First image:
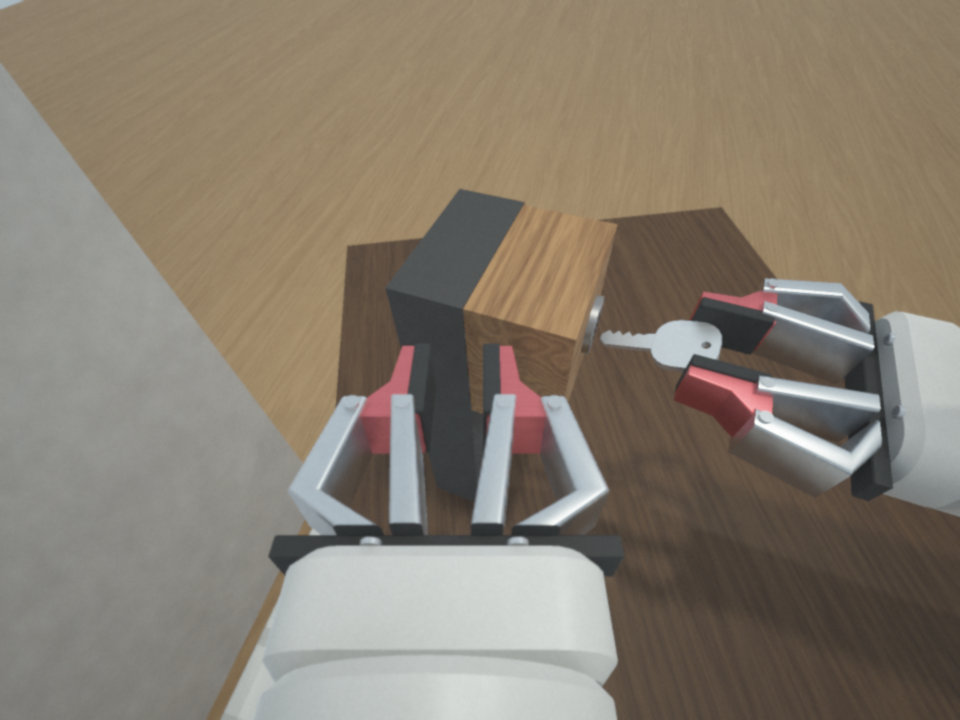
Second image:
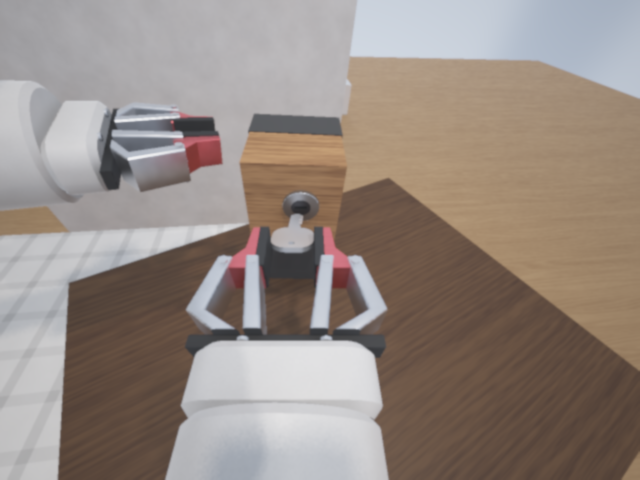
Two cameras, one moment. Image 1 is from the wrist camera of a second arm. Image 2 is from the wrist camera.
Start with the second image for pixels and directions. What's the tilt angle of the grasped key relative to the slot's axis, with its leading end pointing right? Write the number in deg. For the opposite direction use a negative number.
4

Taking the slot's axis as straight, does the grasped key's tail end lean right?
no

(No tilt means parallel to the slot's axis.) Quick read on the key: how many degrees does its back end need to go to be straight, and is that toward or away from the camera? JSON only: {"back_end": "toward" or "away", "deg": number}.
{"back_end": "away", "deg": 18}

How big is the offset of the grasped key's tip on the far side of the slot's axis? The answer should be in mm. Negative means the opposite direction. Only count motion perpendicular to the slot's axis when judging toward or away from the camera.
4.5

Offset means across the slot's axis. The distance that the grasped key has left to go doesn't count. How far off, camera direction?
4.5 mm too far from the camera.

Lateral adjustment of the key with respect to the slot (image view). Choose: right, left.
Right

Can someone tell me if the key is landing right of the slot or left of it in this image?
It's landing left of it.

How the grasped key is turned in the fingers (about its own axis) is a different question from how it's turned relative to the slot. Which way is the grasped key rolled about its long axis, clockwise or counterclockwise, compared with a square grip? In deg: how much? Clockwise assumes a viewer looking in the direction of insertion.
0°
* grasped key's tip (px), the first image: (601, 337)
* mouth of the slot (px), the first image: (596, 325)
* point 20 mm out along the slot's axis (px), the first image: (640, 337)
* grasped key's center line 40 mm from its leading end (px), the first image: (694, 346)
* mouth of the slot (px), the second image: (300, 207)
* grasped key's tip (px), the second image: (297, 215)
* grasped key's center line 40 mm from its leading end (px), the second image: (292, 241)
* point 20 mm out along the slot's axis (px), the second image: (300, 226)
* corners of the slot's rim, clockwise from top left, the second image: (294, 206), (307, 206), (307, 209), (294, 209)
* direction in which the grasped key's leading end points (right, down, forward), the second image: [0.05, -0.47, 0.88]
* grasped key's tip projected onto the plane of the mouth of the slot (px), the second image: (297, 212)
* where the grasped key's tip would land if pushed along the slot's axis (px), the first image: (593, 335)

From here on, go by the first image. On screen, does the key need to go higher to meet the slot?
Yes

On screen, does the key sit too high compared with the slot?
No
